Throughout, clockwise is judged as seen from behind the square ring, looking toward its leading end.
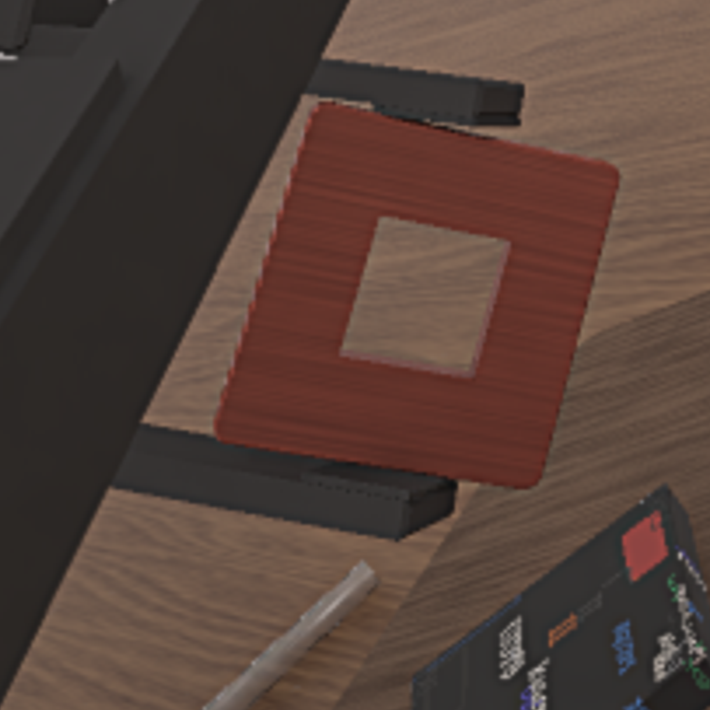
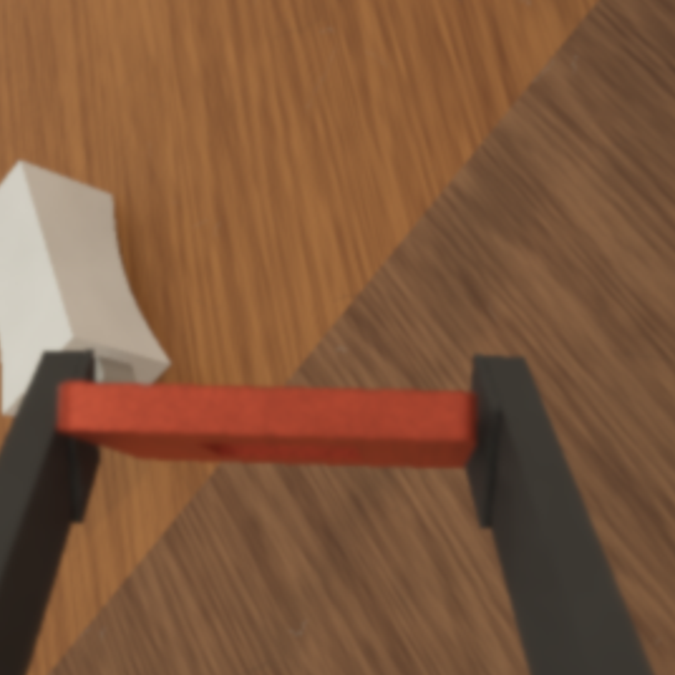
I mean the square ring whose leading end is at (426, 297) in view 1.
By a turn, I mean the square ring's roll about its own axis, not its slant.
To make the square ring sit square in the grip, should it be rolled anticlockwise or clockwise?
Clockwise

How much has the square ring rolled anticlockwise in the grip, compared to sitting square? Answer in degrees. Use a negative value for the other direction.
6
